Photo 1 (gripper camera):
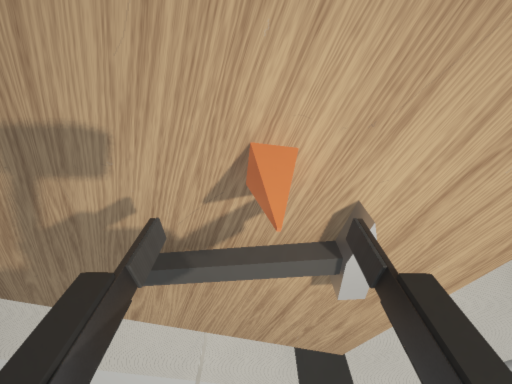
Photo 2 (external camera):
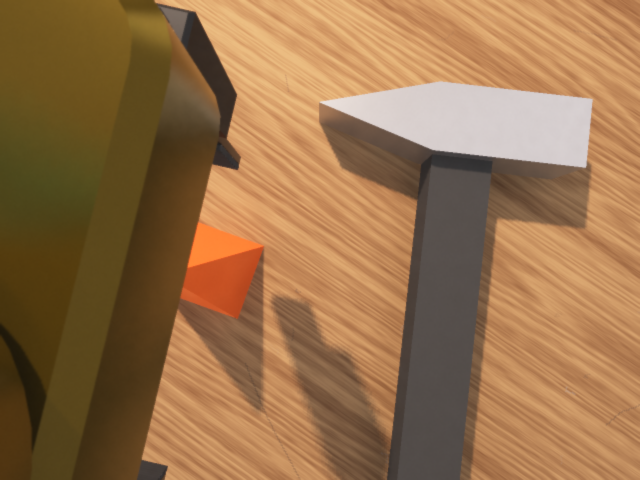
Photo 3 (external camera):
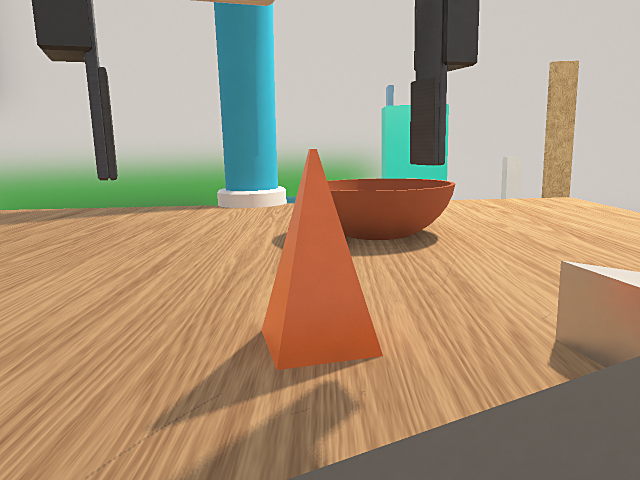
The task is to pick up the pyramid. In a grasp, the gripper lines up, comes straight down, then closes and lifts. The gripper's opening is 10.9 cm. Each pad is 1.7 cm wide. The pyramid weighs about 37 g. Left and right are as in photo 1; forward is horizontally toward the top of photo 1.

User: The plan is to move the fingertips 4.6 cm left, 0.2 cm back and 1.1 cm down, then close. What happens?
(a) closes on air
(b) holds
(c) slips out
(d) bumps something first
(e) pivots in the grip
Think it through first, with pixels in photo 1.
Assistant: Open fingertips: (100, 218) and (269, 218)
Their height above the table: 5.7 cm
Way in: a finger hits the pyramid at (276, 231).
Answer: d

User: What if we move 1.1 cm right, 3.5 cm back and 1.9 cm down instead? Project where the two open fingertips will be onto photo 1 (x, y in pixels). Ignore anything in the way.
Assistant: (199, 242) and (341, 243)

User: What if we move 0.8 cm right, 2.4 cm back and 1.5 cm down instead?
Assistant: (191, 237) and (342, 237)

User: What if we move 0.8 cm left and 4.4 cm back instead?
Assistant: (168, 272) and (321, 272)
